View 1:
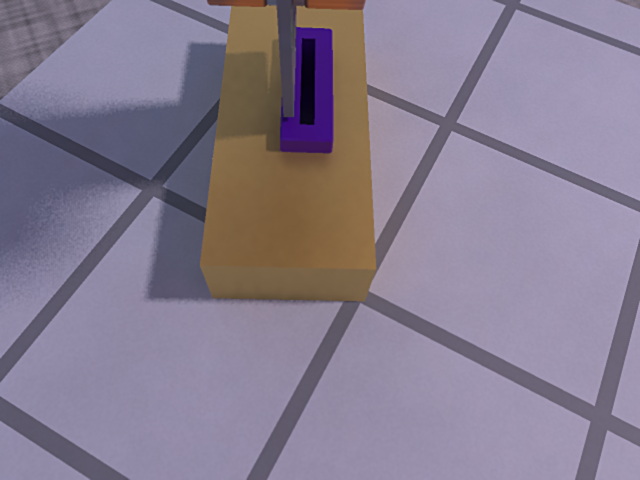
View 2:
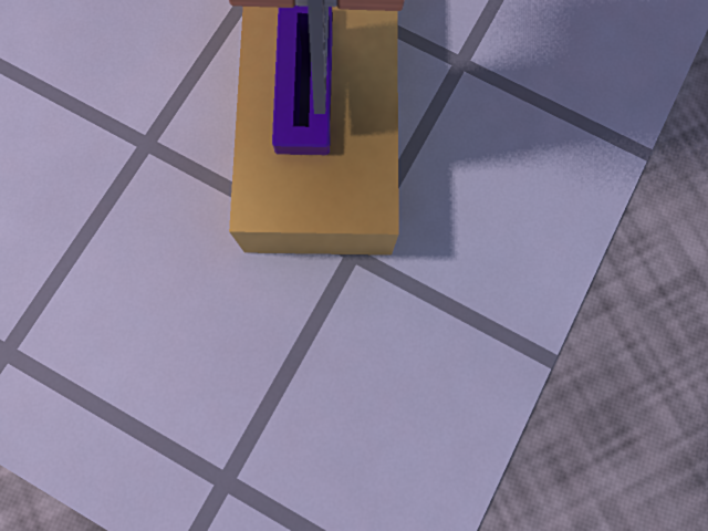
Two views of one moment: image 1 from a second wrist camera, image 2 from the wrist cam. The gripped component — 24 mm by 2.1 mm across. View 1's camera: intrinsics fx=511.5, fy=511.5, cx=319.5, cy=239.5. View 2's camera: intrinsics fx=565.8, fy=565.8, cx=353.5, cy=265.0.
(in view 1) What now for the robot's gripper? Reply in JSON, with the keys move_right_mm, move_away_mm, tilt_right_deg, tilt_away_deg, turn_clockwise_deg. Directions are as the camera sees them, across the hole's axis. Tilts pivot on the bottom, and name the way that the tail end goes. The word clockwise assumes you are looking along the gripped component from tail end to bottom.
{"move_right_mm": 3.8, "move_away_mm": -0.2, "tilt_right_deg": 1, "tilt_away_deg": 7, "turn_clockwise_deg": 0}
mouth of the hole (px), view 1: (307, 79)
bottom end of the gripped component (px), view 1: (290, 68)
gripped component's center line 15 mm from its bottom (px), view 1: (288, 15)
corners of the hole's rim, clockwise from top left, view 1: (301, 38), (315, 38), (314, 125), (299, 124)
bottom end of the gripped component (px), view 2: (321, 61)
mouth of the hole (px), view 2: (302, 68)
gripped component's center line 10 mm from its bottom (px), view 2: (320, 23)
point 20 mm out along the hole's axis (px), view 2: (294, 0)
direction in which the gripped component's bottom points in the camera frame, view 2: [-0.03, 0.34, 0.94]
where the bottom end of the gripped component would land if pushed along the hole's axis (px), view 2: (322, 69)
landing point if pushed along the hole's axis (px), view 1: (290, 78)

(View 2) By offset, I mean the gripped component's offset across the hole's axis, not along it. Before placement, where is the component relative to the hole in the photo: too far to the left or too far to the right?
It's too far to the right.
